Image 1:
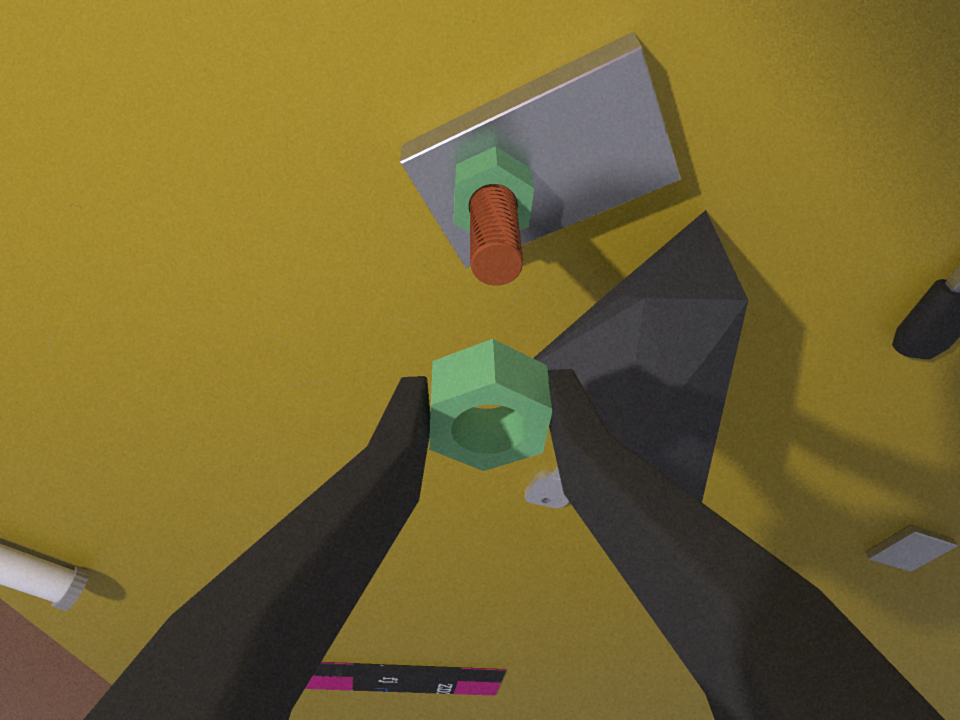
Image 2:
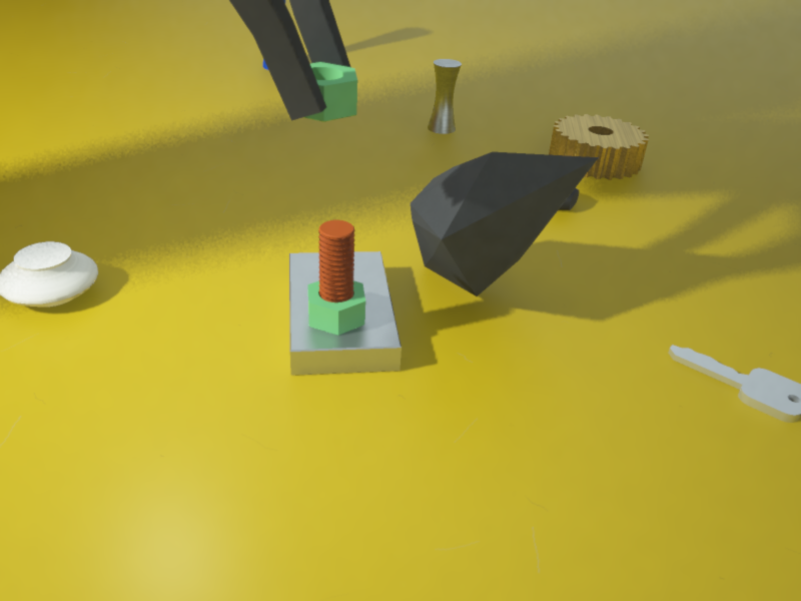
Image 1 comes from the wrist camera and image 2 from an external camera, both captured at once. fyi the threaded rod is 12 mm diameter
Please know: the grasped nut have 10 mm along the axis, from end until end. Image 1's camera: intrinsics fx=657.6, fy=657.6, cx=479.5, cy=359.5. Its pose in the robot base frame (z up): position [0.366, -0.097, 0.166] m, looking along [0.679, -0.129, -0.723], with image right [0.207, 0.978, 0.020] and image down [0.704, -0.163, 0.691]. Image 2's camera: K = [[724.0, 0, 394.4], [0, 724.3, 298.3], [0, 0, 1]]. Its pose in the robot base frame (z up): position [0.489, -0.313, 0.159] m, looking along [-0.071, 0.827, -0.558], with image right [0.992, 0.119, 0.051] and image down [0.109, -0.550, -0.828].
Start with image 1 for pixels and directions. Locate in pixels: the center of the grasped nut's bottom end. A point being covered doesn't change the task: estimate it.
[487, 384]
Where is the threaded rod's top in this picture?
[497, 265]
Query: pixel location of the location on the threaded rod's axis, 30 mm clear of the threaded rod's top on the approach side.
[503, 359]
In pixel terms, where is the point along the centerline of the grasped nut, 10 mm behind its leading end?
[489, 429]
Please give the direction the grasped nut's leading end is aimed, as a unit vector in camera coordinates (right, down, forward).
[-0.02, -0.69, 0.72]
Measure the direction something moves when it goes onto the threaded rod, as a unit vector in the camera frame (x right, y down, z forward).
[-0.02, -0.69, 0.72]
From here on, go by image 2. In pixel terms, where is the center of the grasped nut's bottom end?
[322, 108]
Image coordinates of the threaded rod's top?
[336, 227]
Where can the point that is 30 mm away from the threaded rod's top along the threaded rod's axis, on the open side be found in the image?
[337, 139]
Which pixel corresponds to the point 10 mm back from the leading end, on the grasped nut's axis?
[322, 74]
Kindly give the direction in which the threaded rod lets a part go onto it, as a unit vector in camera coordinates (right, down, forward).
[-0.05, 0.83, 0.56]
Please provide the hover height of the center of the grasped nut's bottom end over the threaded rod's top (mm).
40 mm
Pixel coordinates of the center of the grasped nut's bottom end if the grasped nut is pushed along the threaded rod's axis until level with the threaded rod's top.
[323, 230]
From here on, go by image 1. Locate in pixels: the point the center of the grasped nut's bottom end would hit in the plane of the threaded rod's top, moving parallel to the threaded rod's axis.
[482, 252]
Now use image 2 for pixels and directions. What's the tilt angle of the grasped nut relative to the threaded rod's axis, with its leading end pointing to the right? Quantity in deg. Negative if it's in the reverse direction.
0
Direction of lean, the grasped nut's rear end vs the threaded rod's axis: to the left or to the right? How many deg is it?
0°
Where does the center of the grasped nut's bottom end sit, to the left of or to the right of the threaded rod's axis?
Left
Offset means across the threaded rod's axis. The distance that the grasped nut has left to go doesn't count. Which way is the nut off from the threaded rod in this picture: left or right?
left
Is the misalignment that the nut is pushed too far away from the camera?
No
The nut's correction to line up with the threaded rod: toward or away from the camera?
Away
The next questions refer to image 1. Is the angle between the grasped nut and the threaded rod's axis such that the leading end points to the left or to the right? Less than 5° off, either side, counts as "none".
none
